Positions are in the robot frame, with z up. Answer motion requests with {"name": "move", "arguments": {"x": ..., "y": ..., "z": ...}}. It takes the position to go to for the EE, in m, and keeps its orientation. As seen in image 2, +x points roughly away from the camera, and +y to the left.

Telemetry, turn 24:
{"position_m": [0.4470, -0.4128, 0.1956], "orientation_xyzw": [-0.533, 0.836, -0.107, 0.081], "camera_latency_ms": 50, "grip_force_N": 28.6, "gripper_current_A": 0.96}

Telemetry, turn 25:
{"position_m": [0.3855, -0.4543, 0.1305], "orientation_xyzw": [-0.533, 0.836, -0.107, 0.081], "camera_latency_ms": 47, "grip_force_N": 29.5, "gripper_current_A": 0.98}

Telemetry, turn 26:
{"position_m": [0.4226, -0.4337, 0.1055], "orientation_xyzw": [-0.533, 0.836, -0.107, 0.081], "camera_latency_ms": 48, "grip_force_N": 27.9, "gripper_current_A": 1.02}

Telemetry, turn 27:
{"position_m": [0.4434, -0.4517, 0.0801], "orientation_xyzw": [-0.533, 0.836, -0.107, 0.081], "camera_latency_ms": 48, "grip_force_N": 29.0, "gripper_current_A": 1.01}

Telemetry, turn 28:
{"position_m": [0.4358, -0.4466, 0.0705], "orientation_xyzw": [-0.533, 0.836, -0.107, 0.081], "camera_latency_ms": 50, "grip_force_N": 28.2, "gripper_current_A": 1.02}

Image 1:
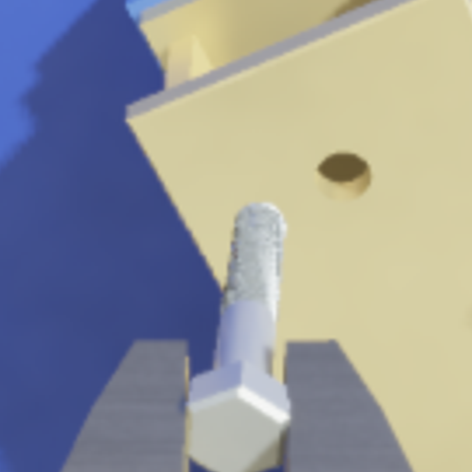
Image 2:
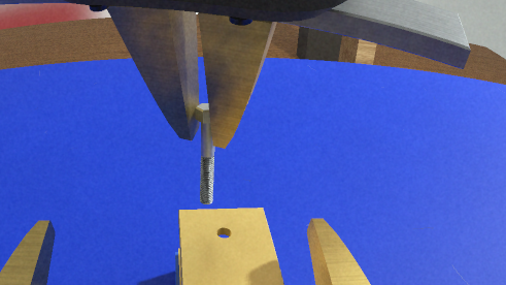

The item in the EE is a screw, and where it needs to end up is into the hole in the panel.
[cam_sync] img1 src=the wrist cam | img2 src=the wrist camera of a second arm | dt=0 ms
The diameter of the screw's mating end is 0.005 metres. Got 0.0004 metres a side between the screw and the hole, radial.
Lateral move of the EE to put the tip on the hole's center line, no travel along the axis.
{"name": "move", "arguments": {"x": 0.4308, "y": -0.4536, "z": 0.0705}}
